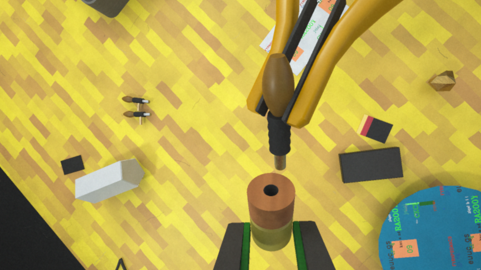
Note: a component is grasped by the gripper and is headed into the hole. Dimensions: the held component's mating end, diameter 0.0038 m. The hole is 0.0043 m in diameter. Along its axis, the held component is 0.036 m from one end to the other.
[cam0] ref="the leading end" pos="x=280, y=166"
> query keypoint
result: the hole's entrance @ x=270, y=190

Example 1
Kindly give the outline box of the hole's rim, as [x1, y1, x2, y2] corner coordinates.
[263, 184, 278, 195]
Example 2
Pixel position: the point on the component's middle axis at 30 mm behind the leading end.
x=278, y=80
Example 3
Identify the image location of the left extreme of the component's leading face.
x=274, y=166
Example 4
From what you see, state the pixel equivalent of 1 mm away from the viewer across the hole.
2.6
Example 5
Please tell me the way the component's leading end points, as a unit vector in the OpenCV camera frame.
[0.06, 0.77, 0.63]
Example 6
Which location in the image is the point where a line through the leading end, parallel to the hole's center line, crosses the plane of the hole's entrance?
x=280, y=167
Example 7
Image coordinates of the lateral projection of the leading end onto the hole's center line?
x=270, y=188
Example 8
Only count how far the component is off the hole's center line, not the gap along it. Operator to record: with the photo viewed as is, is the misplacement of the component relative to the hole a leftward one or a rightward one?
Rightward
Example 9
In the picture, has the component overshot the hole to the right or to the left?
It has overshot to the right.
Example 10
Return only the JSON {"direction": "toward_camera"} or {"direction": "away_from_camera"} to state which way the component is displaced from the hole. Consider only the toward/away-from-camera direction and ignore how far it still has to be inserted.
{"direction": "away_from_camera"}
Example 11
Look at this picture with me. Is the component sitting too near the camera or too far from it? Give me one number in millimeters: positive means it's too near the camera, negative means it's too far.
-10 mm
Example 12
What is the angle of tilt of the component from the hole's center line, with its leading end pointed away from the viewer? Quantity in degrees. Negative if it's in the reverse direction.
+3
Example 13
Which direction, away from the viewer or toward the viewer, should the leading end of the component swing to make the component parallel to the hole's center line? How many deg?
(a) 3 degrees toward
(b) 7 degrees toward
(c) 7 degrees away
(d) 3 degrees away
a
